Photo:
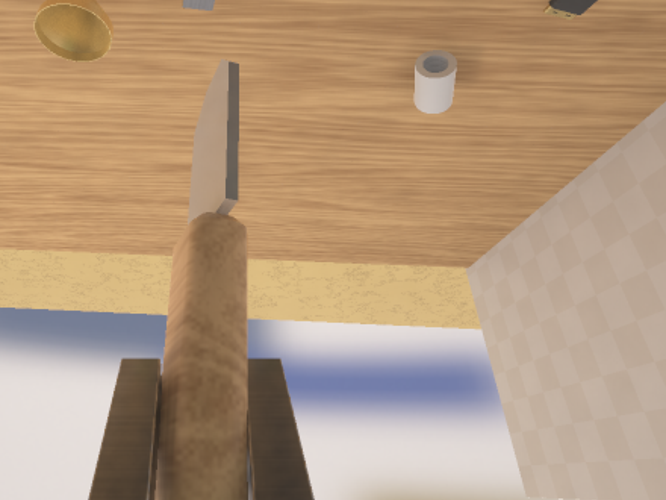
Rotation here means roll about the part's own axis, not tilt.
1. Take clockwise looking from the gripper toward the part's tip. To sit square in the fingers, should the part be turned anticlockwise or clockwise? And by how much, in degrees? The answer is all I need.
16 degrees anticlockwise
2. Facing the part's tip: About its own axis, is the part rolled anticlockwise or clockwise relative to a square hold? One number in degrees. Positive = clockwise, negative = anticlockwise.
-16
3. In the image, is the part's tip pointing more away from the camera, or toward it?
Away
